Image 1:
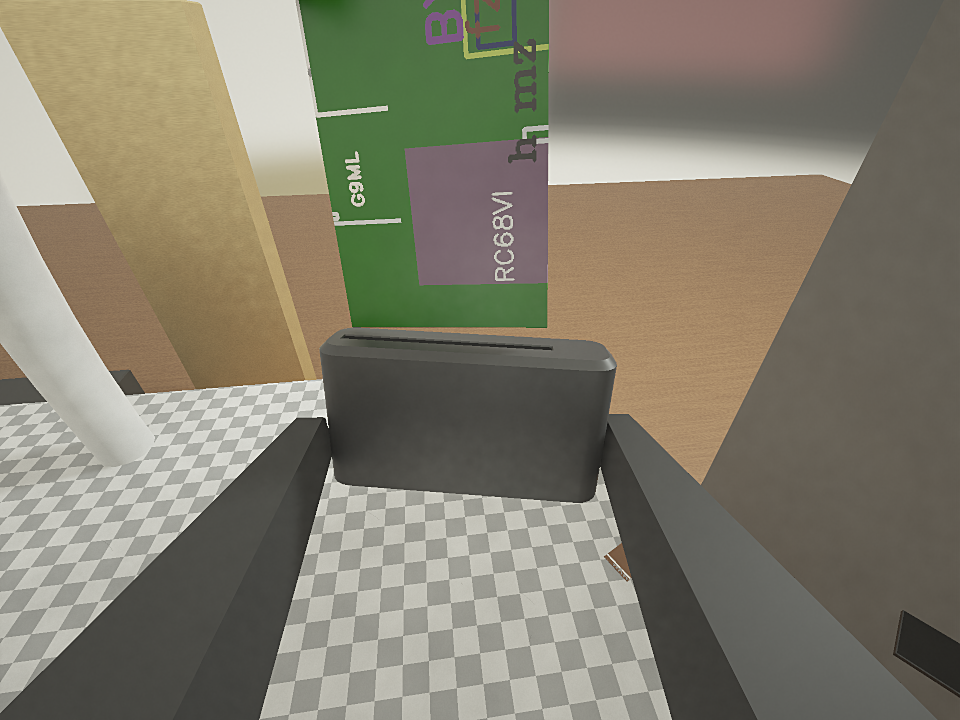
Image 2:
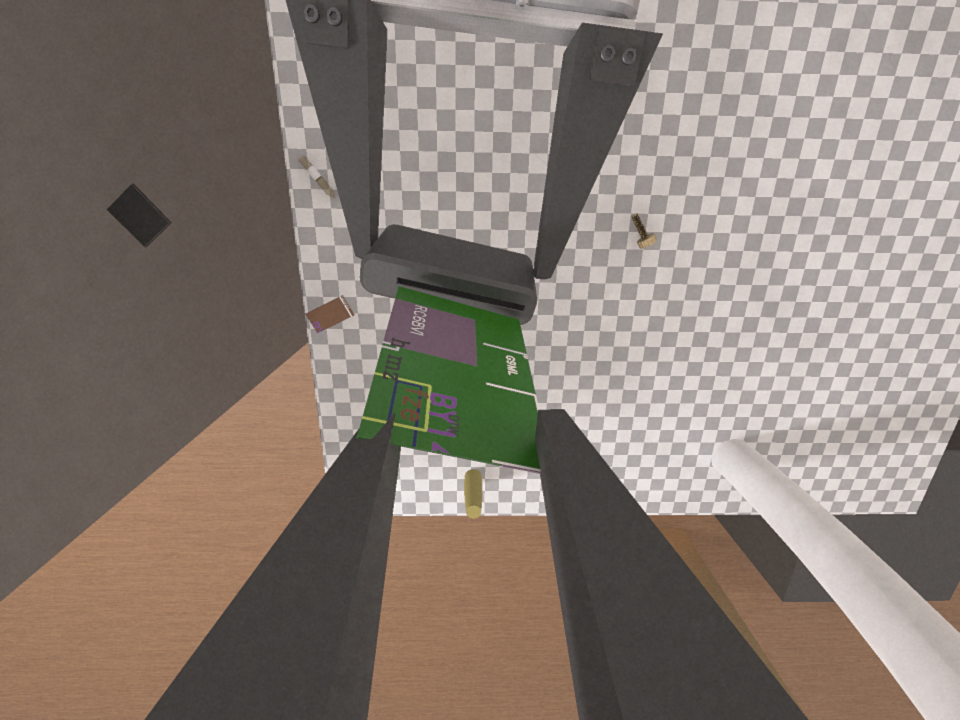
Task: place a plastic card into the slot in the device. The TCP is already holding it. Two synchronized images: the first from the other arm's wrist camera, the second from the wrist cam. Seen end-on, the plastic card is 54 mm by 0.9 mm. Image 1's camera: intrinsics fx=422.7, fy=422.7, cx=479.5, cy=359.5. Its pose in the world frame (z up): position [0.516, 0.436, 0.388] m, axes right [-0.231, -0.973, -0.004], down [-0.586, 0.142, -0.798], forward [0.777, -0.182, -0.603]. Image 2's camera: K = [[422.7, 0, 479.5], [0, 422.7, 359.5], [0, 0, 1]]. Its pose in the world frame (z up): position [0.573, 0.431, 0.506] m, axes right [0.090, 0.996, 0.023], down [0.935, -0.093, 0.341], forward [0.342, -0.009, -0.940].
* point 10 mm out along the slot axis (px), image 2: [459, 305]
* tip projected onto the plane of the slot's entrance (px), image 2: [461, 300]
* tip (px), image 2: [460, 303]
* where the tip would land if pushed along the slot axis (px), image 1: [445, 338]
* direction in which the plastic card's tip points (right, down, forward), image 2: [-0.04, -0.58, 0.81]
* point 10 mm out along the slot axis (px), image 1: [446, 305]
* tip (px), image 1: [445, 327]
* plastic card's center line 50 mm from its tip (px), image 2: [460, 374]
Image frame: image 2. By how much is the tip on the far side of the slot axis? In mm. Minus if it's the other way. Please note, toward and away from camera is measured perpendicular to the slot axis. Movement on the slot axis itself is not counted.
2.6
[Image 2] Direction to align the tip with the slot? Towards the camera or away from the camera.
towards
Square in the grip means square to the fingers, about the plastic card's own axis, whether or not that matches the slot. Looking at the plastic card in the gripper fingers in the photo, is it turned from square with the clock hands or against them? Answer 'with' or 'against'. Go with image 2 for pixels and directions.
with
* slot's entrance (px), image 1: [446, 342]
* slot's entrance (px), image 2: [461, 294]
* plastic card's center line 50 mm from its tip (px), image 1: [427, 115]
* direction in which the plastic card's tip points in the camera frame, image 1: [0.05, 0.93, 0.37]
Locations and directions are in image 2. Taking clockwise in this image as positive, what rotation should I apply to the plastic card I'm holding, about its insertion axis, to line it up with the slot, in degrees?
-6°
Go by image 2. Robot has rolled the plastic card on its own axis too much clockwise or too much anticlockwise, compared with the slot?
clockwise
